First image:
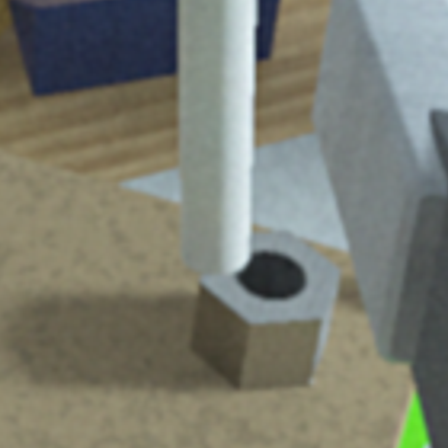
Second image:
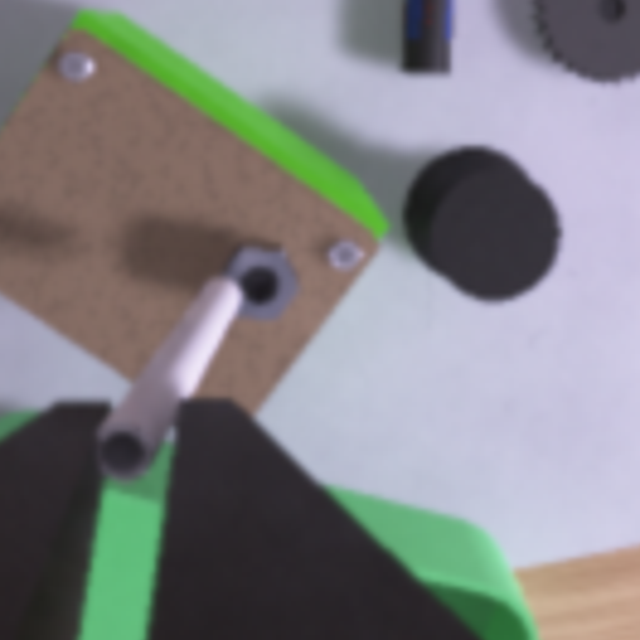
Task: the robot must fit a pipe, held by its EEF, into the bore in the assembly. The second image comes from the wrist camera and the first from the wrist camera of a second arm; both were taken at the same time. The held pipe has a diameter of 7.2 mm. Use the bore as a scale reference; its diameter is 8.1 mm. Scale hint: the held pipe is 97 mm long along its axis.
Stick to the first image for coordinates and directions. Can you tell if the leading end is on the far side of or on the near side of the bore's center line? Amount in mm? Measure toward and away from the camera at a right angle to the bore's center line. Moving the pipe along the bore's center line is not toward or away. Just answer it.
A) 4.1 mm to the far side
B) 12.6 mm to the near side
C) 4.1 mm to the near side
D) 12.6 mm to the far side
C
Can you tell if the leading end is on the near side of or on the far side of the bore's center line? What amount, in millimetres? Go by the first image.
near side, 4.1 mm
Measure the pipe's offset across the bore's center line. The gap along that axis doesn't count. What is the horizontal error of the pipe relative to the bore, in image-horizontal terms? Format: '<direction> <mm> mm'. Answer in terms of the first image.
left 6.4 mm
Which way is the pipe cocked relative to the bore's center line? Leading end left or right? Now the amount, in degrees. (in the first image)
right, 6°
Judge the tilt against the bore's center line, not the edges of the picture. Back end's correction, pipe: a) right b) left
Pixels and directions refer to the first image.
a
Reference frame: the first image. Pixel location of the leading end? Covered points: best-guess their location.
(214, 252)
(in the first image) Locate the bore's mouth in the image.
(270, 275)
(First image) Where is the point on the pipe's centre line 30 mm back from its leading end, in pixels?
(216, 24)
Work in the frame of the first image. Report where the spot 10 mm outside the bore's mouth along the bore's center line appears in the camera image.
(282, 208)
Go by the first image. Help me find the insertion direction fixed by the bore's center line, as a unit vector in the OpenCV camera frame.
[-0.03, 0.79, 0.61]
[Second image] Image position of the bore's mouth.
(259, 285)
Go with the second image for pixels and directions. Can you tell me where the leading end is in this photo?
(221, 296)
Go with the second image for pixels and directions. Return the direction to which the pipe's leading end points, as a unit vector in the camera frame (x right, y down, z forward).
[0.09, -0.19, 0.98]
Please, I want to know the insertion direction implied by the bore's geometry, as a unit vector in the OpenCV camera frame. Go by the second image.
[0.00, -0.24, 0.97]
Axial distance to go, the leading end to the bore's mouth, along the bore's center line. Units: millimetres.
5.7 mm
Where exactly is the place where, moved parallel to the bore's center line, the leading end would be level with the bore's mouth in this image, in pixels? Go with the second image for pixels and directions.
(221, 289)
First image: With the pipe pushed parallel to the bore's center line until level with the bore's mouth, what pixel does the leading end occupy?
(208, 290)
